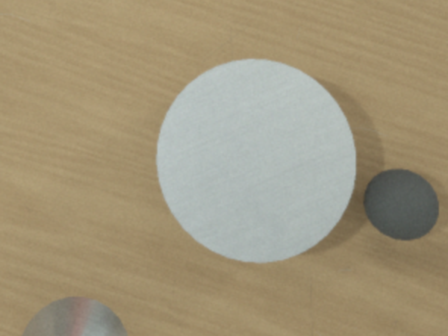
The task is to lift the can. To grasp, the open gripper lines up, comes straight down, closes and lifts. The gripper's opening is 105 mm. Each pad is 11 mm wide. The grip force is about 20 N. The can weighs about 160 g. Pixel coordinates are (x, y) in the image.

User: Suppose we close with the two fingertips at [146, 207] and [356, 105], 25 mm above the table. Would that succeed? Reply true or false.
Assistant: true
